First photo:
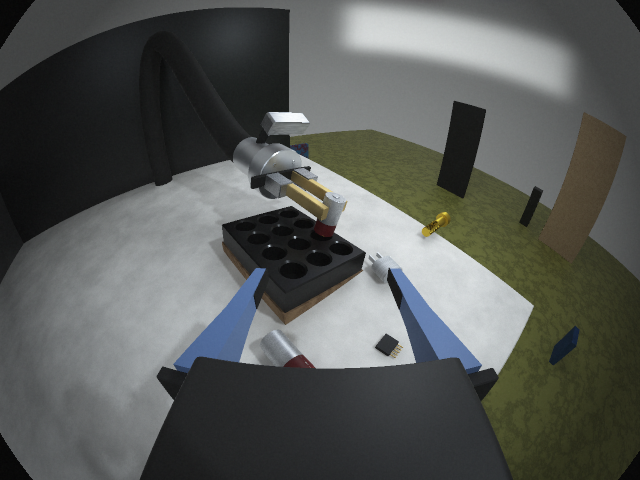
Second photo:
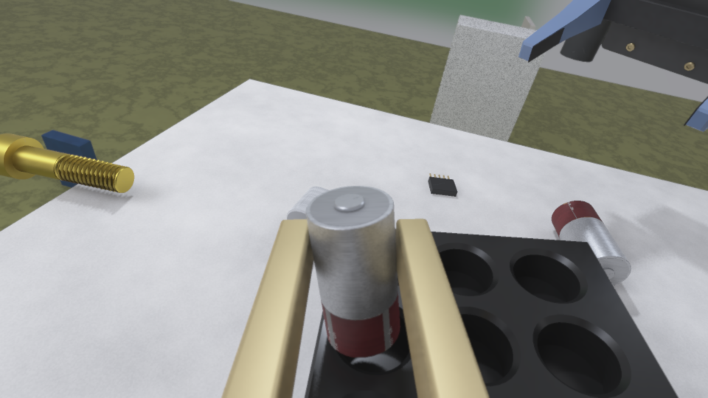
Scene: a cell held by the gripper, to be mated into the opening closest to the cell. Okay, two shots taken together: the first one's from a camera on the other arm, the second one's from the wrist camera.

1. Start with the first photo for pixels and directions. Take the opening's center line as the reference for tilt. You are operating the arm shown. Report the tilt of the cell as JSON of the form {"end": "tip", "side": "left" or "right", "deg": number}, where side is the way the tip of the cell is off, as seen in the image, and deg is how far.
{"end": "tip", "side": "left", "deg": 10}
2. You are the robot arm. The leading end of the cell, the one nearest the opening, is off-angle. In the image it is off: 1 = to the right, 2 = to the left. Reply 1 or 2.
2
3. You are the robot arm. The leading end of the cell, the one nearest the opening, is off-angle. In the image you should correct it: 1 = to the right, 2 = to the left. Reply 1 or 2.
1
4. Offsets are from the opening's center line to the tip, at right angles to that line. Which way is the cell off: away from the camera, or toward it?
away
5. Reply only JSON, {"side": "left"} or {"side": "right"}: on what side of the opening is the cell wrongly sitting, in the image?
{"side": "right"}
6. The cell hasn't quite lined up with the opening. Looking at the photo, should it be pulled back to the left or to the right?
It should be pulled back to the left.
